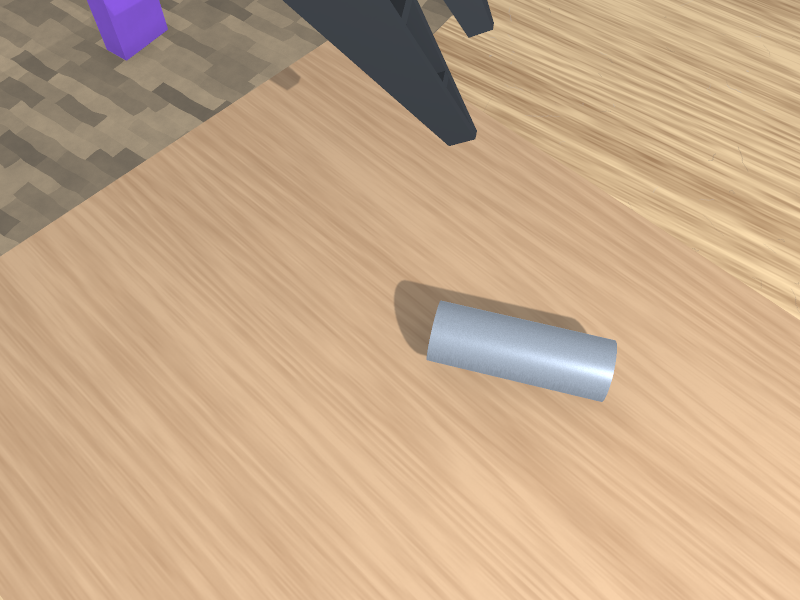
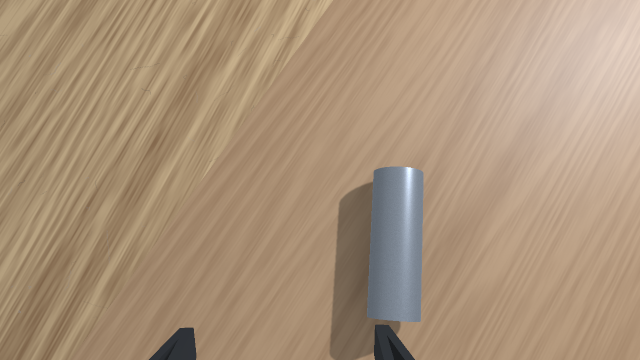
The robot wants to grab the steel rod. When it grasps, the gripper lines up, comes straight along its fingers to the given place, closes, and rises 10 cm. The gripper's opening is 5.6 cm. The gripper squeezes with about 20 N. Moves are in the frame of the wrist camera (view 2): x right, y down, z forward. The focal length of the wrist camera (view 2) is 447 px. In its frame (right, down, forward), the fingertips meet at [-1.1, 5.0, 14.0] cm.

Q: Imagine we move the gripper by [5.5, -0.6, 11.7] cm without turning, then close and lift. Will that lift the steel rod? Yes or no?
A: Yes

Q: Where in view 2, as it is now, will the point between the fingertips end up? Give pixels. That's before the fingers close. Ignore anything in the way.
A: [396, 256]

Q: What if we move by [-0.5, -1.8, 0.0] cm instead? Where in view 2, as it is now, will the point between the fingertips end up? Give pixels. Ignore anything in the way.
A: [270, 284]

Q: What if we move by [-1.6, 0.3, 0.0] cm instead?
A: [232, 349]
